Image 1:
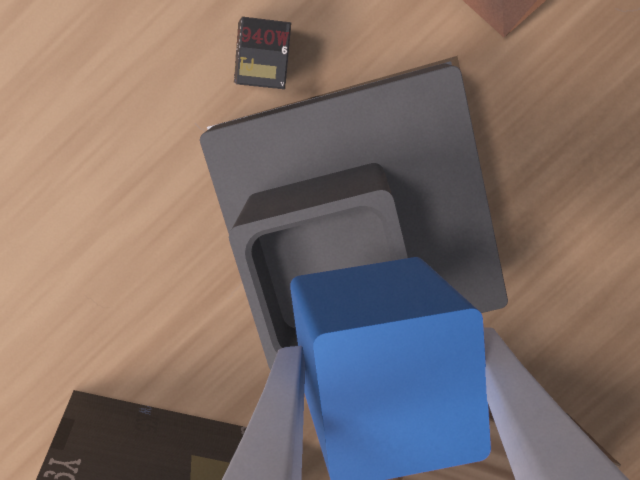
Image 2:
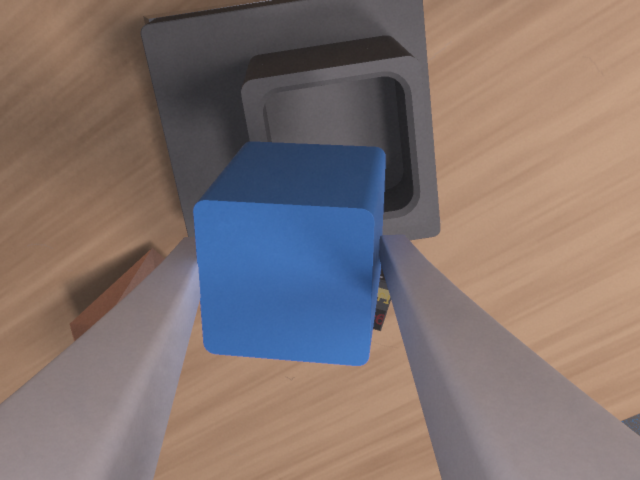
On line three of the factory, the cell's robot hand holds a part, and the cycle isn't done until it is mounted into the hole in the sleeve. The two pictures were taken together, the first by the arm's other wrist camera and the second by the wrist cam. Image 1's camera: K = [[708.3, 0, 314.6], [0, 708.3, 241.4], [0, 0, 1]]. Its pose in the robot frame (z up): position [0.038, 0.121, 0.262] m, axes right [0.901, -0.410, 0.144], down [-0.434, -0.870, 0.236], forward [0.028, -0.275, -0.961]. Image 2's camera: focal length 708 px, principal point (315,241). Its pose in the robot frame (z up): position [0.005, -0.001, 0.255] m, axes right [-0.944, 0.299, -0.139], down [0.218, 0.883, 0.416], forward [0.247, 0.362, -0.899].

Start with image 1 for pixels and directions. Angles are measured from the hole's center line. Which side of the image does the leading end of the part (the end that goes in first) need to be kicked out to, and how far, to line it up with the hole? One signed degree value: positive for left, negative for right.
-10.4°
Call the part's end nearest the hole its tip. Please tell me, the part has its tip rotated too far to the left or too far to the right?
Too far to the left.
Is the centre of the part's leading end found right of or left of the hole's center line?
right
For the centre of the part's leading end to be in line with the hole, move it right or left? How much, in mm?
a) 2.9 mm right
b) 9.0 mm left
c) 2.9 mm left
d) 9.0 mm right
b
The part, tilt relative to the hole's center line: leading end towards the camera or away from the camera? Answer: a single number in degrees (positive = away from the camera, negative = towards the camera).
2.1
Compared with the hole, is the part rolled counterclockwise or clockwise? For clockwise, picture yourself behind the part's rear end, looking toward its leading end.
clockwise
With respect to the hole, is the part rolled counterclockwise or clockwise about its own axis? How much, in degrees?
clockwise, 8.3 degrees
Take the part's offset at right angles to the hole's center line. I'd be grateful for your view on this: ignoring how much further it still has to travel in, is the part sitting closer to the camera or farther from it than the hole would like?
closer
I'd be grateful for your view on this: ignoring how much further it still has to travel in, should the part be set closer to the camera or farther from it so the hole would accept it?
farther
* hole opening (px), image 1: (328,286)
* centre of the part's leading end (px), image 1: (364,330)
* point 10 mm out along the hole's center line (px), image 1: (328,298)
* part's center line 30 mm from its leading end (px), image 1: (396,385)
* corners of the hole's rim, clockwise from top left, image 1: (245,240), (378,207), (409,331), (282,360)
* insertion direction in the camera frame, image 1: [0.03, -0.28, 0.96]
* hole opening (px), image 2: (340,155)
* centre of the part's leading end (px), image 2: (312,211)
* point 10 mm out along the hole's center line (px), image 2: (343,165)
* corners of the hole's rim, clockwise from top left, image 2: (259,96), (403,74), (416,209), (282,229)
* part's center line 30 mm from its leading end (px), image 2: (289,270)
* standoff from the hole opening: 38.5 mm
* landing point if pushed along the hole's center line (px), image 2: (307,162)
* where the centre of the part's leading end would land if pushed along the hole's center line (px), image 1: (359,276)
